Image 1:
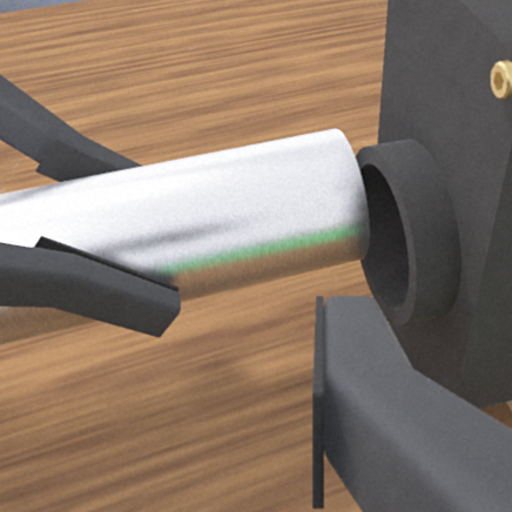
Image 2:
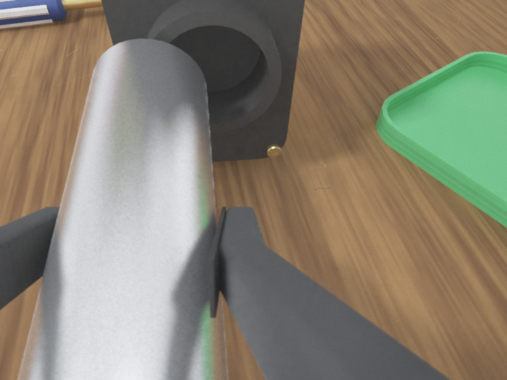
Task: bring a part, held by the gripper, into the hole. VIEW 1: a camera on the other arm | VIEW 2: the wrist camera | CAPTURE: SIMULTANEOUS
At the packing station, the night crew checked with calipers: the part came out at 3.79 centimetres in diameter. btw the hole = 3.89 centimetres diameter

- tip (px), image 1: x=346, y=195
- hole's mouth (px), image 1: x=379, y=237
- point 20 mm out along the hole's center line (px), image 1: x=307, y=252
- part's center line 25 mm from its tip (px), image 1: x=261, y=213
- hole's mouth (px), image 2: x=213, y=80
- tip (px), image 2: x=151, y=90
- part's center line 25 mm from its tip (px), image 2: x=147, y=141
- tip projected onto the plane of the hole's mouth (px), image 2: x=151, y=87
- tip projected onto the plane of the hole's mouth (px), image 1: x=352, y=193

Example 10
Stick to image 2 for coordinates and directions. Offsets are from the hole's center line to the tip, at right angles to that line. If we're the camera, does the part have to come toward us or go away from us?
toward us

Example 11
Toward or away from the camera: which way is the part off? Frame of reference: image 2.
Away from the camera

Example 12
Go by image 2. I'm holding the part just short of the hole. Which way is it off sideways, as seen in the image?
Left.

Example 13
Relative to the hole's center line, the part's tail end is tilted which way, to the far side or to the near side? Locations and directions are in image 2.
far side

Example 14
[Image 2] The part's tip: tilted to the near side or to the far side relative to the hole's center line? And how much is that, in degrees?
2° to the near side

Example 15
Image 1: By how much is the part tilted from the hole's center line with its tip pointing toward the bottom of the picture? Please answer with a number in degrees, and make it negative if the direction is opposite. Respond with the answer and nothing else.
-1
